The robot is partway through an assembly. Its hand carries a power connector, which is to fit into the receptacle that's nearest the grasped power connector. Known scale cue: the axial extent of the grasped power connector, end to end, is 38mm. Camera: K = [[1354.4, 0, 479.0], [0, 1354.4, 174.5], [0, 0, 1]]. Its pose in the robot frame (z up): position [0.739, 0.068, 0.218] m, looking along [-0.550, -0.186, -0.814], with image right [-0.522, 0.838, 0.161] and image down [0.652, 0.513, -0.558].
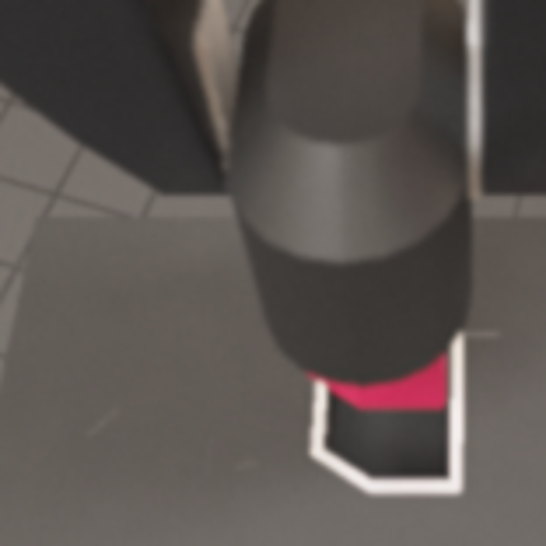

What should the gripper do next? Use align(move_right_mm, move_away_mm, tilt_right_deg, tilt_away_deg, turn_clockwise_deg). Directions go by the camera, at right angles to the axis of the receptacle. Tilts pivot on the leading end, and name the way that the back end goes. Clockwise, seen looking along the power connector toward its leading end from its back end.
align(0.1, 0.0, 0, 0, 0)

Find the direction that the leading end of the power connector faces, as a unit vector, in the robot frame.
[-0.09, 0.14, -0.99]

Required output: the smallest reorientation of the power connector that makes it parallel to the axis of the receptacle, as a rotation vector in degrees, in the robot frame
[0, 0, 0]

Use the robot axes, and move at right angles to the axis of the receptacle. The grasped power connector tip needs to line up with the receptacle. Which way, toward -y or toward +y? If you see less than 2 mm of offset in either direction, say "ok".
ok
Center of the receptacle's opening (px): [389, 378]
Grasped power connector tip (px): [379, 298]
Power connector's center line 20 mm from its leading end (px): [364, 181]
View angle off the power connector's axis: 29.5 degrees
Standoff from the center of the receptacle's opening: 17 mm
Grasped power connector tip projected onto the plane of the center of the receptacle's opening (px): [389, 378]
